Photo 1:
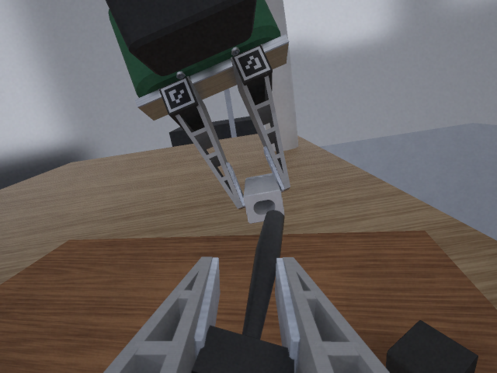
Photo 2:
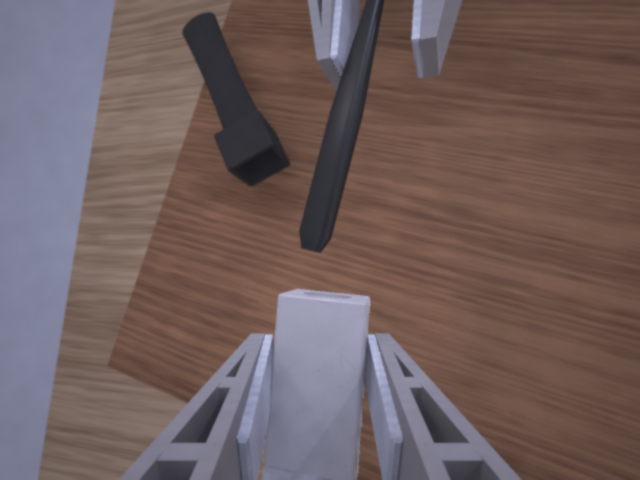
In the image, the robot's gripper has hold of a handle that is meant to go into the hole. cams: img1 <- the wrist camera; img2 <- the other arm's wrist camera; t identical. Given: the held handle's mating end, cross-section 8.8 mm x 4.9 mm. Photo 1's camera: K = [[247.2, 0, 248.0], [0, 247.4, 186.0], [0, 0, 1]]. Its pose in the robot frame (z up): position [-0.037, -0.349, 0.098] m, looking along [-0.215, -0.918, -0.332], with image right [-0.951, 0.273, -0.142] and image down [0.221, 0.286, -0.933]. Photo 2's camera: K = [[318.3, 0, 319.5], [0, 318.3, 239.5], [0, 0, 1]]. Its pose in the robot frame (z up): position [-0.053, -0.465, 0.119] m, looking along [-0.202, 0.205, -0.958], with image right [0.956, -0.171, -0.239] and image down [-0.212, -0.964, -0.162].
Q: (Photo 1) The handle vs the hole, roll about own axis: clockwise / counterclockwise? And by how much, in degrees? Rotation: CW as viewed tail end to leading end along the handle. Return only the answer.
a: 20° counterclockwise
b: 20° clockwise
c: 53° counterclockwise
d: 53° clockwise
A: b
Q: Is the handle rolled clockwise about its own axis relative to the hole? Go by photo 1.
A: Yes
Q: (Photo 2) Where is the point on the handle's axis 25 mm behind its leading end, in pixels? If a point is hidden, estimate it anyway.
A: (336, 152)
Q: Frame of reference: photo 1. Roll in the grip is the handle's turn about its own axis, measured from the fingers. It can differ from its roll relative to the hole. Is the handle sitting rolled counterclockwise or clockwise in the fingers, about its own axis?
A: Clockwise
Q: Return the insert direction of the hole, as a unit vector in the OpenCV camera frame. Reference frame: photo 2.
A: [-0.08, 0.99, -0.06]
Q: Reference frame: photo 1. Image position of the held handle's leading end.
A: (275, 213)
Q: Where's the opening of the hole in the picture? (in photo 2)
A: (327, 295)
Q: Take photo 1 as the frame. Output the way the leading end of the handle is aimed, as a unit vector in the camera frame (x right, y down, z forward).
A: [0.18, -0.29, 0.94]
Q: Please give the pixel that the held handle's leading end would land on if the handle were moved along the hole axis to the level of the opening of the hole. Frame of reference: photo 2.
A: (307, 293)
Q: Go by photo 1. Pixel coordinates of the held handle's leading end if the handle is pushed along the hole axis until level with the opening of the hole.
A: (273, 206)
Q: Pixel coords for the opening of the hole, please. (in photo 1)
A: (264, 207)
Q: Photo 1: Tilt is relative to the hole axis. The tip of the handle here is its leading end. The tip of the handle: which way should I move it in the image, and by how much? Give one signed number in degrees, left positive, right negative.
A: 10°
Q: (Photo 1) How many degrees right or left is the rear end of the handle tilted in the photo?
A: 10° left.
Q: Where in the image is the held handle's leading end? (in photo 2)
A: (310, 250)
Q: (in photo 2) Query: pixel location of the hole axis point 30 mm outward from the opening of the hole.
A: (337, 171)
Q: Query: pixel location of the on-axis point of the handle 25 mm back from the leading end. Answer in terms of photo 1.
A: (270, 238)
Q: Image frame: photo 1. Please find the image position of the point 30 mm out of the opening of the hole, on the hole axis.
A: (268, 232)
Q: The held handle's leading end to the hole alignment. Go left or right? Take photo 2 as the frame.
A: Right
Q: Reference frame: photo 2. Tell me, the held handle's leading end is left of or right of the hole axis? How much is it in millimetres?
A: 4.8 mm left
